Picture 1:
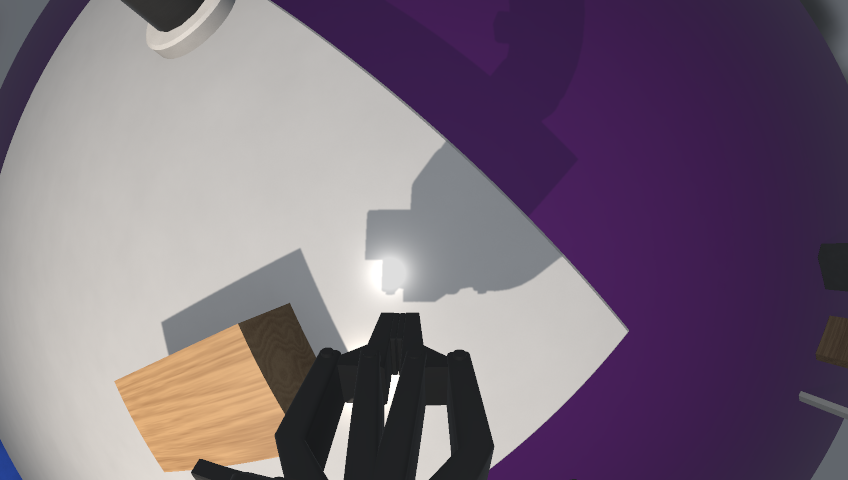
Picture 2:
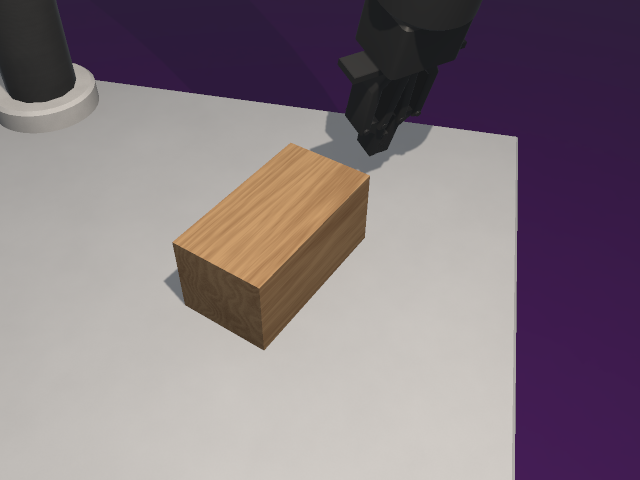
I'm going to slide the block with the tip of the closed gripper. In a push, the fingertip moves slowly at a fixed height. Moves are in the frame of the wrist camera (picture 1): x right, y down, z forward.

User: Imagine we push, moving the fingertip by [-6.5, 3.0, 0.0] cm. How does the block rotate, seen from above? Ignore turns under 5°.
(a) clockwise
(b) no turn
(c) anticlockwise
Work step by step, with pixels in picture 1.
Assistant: The push goes from [400, 329] to [274, 378].
In picture 1, it goes mostly left.
The center of mass is at [217, 395]. Projected to the push's height, it's at [213, 398].
The push's line passes through the center of mass.
Pushing left, through the center of mass, slides it with almost no turn.
Answer: b
